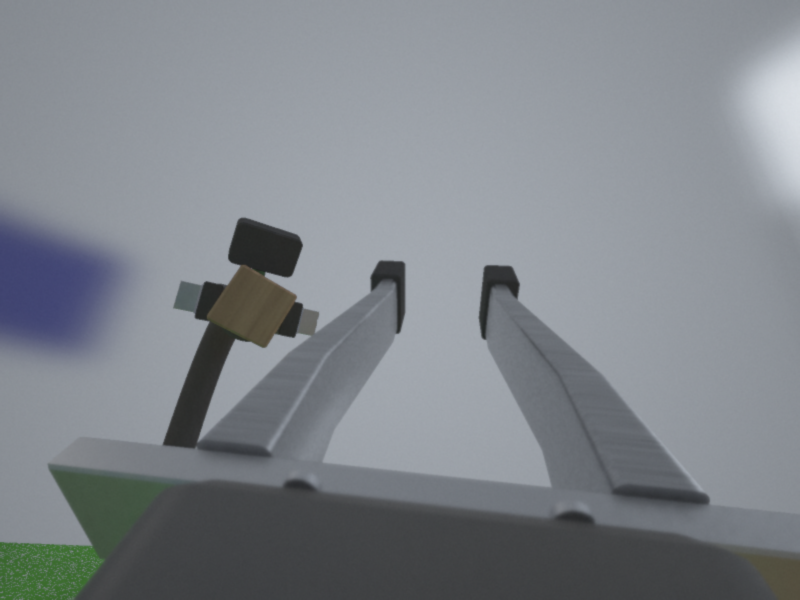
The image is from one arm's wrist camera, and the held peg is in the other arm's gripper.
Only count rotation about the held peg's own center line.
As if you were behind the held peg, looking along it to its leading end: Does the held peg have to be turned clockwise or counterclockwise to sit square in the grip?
clockwise
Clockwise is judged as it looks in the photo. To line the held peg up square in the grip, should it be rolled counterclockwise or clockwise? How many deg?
counterclockwise, 17.2°
